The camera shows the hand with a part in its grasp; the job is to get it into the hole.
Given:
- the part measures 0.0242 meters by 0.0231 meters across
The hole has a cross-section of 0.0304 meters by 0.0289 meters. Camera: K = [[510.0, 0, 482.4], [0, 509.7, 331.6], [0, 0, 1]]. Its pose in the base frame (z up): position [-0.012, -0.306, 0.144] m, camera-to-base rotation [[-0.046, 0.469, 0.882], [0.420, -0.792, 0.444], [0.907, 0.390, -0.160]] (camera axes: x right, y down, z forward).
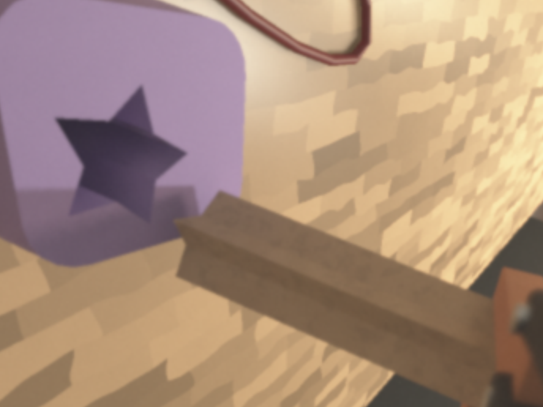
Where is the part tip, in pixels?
(207, 237)
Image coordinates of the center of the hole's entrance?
(125, 161)
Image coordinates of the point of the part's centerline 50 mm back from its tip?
(379, 310)
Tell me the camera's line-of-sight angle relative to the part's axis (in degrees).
52°
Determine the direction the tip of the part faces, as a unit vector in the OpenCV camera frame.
[-0.91, -0.38, 0.15]
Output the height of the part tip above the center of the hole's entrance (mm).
3.8 mm
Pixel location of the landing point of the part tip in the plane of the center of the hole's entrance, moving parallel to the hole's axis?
(195, 232)
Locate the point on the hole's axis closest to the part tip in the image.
(139, 167)
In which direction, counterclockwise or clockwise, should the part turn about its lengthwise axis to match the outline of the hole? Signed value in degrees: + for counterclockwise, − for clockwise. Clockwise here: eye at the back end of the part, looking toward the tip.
0
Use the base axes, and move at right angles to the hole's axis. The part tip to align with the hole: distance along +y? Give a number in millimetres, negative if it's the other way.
-3.6
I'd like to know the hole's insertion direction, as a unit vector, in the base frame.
[0.00, 0.00, -1.00]
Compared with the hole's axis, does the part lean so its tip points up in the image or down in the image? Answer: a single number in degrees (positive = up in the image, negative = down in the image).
-1
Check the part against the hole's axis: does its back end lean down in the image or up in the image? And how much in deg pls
up, 1°
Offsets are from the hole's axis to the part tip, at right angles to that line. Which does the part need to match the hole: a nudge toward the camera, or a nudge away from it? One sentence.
It needs a nudge toward the camera.
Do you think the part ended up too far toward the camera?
No
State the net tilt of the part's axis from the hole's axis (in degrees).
1°
